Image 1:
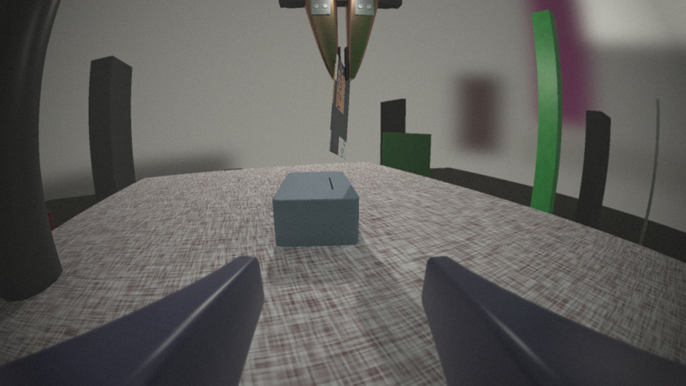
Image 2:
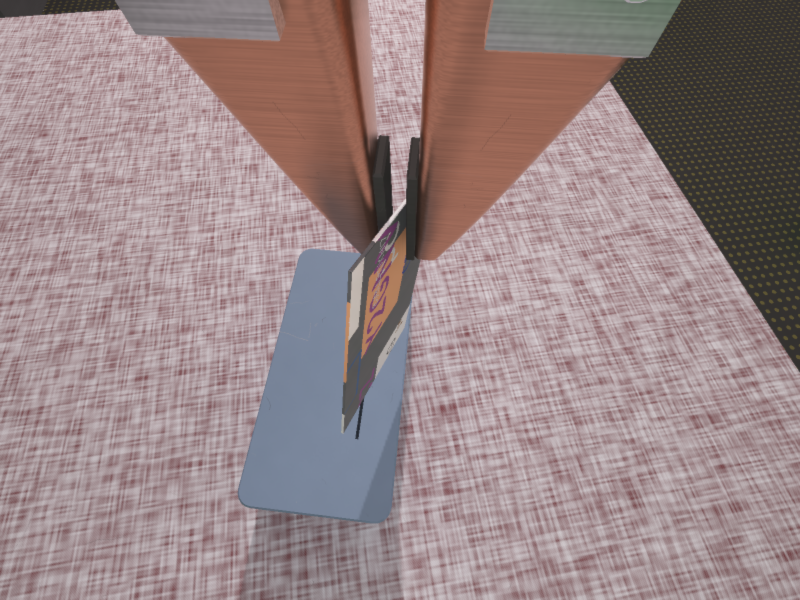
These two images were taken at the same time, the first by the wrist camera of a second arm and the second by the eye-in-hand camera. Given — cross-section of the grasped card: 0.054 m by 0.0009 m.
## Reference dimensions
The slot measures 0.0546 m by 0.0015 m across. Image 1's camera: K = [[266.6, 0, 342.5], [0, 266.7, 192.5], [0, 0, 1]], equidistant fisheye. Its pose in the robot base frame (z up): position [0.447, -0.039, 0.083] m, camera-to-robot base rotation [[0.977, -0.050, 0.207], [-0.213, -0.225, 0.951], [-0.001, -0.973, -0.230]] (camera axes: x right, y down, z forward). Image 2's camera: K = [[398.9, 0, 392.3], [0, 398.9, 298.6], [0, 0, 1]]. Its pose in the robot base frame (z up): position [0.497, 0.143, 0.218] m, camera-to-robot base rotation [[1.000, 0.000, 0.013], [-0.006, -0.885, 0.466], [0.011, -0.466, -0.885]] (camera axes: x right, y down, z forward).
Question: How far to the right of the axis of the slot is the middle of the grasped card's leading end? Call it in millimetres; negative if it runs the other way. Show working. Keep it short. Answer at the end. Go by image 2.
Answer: Bottom at [375, 374], slot at [365, 378]
Gap along the axis ≈ 25.6 mm
Pushed straight in, it lands at [377, 391]
Its miss has a component of 10.0 px to the right
Scale that way ≈ 2.17 px/mm
Offset = 10.0 / 2.17 = 4.6 mm
Answer: 4.6

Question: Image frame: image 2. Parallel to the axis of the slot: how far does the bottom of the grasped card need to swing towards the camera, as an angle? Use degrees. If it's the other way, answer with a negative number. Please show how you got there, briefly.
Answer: Bottom at [375, 374]
50 mm back along its center line: [389, 296]
If it were straight, that would be at [371, 324]
The difference has a component of 27.0 px further from the camera
At about 3.0 px/mm, that's 27.0 / 3.0 = 9.0 mm
Its top leans asin(9.0 / 50) = 10° that way, so its bottom points nearer to the camera
Answer: -10

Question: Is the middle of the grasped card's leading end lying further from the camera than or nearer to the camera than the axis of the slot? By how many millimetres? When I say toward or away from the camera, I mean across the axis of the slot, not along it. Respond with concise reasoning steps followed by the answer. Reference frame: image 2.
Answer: Image 2: bottom at [375, 374], slot at [365, 378]
Image 1: bottom at [338, 155], slot at [330, 182]
Let g be the gap along the axis, d the offset away from image 2's camera, and s the offset to the right in image 2
s ≈ 4.6 mm
In image 2 it looks 0.5 mm out along the axis: 0.29 g + 0.96 d - 0.04 s = 0.5
In image 1 it looks 24.1 mm out along the axis: 0.98 g + 0.18 d + 0.06 s = 24.1
Solving: g = 25.6 mm, d = -7.0 mm
Answer: 7.0 mm nearer

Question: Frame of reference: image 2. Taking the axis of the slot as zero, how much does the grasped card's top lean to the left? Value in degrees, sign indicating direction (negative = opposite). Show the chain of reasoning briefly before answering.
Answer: Bottom at [375, 374]
50 mm back along its center line: [389, 296]
If it were straight, that would be at [371, 324]
The difference has a component of 22.3 px to the right
At about 3.34 px/mm, that's 22.3 / 3.34 = 6.7 mm
Its top leans asin(6.7 / 50) = 8° that way, so its bottom points to the left
Answer: -8

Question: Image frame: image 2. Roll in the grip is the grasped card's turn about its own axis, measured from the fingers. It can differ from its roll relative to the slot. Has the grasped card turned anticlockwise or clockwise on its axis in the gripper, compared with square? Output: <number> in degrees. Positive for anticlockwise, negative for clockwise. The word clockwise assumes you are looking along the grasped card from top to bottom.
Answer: -19

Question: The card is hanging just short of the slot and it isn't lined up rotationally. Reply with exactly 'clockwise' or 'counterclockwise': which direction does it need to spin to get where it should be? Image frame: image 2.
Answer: counterclockwise

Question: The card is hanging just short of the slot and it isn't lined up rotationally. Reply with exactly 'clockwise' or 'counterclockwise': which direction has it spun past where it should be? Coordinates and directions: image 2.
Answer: clockwise

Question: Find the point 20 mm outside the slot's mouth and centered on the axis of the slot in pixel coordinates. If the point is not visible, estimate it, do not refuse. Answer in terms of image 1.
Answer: [330, 161]

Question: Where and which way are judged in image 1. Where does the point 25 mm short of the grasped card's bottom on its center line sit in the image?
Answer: [339, 127]

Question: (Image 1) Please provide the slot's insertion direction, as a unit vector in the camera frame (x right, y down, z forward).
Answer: [0.00, 0.97, 0.23]

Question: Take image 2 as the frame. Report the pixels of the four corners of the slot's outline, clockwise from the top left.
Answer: [371, 326], [374, 326], [358, 437], [355, 436]

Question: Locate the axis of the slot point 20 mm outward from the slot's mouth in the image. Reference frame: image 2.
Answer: [363, 364]

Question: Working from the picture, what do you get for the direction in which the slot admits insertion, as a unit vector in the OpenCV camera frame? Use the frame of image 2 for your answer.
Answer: [-0.01, 0.47, 0.88]

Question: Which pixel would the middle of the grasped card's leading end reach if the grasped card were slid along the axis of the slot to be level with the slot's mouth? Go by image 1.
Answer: [338, 183]
